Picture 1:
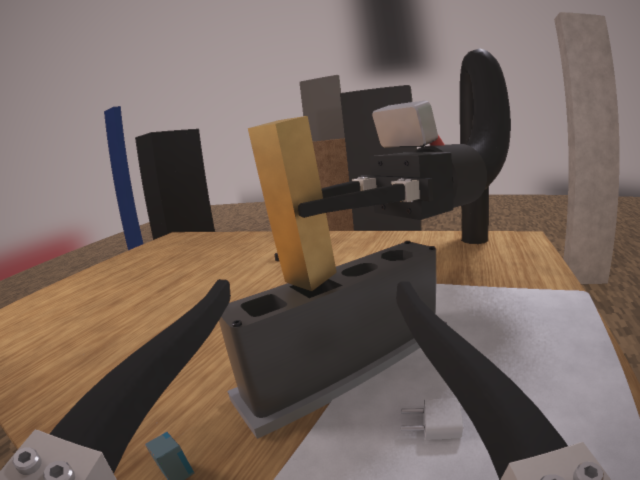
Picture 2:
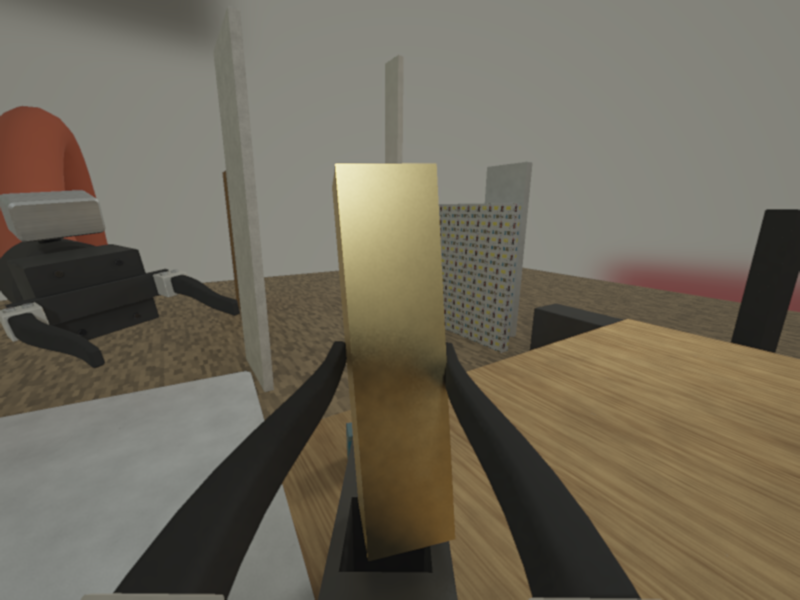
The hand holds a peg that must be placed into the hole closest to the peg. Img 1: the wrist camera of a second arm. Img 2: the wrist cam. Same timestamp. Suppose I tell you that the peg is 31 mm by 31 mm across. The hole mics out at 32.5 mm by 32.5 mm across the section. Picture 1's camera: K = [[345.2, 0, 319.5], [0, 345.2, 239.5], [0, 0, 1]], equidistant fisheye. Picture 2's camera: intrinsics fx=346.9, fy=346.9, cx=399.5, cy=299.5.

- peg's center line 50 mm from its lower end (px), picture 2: (394, 393)
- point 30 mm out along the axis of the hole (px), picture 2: (387, 464)
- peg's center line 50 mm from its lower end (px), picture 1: (298, 221)
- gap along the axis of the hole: 6.1 mm

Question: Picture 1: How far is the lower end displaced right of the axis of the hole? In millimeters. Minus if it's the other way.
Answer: -2.9
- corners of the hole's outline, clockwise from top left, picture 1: (288, 286), (320, 275), (343, 285), (309, 298)

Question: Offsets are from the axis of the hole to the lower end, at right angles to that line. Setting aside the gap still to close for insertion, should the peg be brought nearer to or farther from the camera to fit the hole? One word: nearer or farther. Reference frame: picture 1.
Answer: nearer

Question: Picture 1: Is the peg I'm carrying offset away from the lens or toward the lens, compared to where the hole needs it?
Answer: It's offset away from the lens.
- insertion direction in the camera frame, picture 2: [-0.01, 0.97, 0.25]

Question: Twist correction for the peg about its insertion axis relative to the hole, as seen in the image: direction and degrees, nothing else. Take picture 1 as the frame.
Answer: clockwise 13°

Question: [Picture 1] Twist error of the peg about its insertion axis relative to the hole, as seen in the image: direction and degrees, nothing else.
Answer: counterclockwise 13°
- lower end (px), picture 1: (310, 277)
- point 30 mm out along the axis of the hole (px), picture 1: (311, 251)

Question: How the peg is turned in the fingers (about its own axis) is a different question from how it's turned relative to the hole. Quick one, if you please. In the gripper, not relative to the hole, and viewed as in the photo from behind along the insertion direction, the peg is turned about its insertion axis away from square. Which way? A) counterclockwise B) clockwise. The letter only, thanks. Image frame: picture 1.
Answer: A
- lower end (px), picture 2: (402, 518)
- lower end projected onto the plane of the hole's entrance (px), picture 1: (311, 284)

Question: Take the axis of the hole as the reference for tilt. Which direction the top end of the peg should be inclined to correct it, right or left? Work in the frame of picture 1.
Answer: It should be inclined to the right.

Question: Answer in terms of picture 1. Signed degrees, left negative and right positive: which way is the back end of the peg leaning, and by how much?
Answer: -4°
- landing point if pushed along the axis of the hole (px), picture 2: (402, 530)

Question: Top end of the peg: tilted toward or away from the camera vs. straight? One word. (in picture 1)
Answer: toward
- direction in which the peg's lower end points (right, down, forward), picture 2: [0.06, 0.99, 0.12]
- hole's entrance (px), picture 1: (315, 286)
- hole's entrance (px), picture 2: (387, 530)
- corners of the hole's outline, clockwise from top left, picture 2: (351, 496), (426, 497), (432, 572), (338, 571)

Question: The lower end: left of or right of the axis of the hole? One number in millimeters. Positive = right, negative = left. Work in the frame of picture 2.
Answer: +5.9

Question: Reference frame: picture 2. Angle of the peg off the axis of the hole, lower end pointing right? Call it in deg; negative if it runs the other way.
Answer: +4

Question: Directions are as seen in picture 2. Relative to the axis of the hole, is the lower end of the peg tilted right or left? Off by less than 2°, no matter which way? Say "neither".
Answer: right

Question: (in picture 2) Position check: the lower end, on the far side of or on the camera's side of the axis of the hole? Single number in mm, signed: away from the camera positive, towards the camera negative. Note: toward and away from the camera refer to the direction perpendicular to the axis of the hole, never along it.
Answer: -0.2

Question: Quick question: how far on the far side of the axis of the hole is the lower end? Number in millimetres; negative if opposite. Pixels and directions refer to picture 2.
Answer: -0.2
